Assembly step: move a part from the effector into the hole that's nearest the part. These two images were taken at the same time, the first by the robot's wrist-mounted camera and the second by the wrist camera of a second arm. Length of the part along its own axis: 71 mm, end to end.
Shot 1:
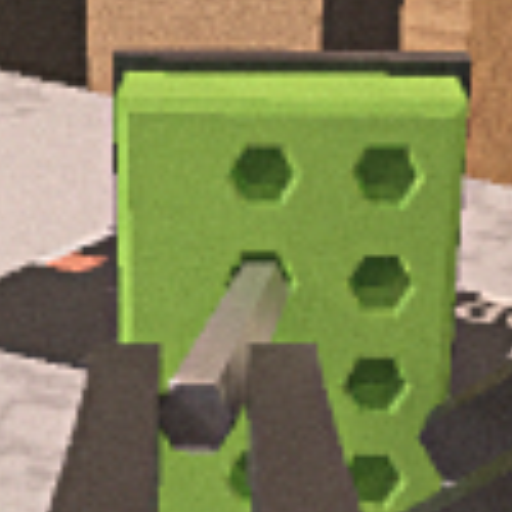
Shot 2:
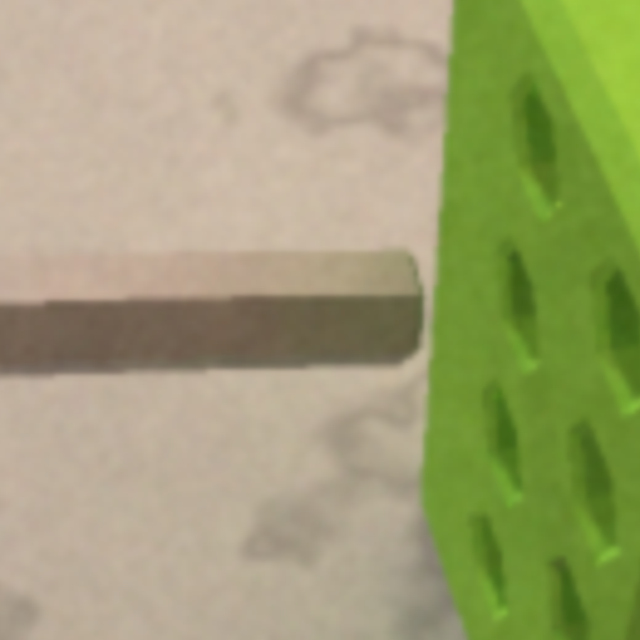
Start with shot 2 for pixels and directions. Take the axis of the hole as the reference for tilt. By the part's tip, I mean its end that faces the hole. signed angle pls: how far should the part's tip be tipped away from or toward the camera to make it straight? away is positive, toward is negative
-4°
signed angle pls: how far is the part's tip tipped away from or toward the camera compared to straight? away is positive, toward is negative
+4°
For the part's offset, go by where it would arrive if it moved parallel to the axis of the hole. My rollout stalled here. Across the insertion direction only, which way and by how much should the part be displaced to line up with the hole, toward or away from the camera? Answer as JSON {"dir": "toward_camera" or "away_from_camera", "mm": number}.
{"dir": "away_from_camera", "mm": 1.2}
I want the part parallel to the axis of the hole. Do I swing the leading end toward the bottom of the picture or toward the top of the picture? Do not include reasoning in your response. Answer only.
Up
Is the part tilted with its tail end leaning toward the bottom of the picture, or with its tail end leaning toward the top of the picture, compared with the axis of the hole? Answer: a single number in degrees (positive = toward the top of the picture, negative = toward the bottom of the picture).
9
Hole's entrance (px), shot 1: [260, 282]
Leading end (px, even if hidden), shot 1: [259, 289]
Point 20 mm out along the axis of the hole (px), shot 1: [258, 329]
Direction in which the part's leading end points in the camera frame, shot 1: [0.12, -0.25, 0.96]
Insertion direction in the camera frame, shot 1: [0.05, -0.40, 0.92]
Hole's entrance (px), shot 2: [517, 305]
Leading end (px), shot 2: [410, 308]
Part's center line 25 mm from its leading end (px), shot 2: [61, 315]
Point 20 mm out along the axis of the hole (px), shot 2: [248, 352]
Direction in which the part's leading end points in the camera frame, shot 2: [0.98, -0.06, 0.19]
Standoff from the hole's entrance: 8.1 mm
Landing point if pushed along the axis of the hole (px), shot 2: [518, 290]
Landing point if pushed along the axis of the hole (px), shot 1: [260, 271]
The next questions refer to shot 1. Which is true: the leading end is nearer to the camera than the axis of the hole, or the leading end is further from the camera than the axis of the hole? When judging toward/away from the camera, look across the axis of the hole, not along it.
Nearer
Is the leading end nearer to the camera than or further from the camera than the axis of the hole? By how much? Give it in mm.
Nearer, 1.6 mm
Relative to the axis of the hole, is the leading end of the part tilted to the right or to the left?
Right
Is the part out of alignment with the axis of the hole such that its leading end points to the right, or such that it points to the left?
Right
